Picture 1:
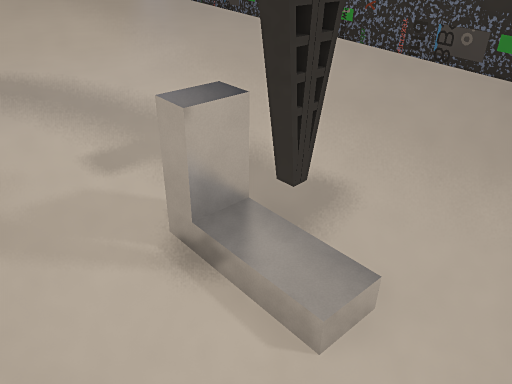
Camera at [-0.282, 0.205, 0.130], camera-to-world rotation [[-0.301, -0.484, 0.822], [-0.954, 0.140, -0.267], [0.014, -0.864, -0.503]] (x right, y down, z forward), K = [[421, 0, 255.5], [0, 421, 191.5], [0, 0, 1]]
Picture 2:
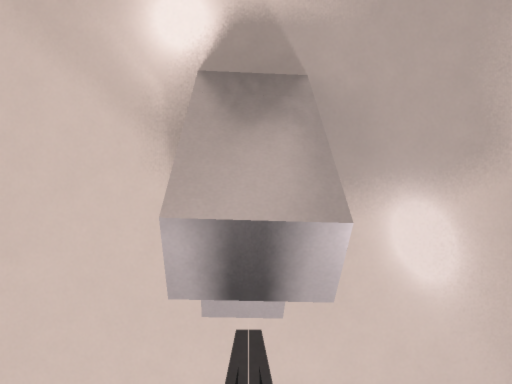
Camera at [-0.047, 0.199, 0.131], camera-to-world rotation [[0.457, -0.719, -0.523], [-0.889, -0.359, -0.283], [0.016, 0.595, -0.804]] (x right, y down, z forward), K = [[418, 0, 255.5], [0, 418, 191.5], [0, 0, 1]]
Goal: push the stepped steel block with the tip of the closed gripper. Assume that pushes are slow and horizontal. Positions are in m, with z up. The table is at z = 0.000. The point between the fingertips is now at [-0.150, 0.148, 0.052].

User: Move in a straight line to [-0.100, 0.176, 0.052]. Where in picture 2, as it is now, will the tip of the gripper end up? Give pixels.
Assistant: [234, 190]

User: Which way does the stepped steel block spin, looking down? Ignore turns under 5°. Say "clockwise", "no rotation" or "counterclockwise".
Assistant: no rotation
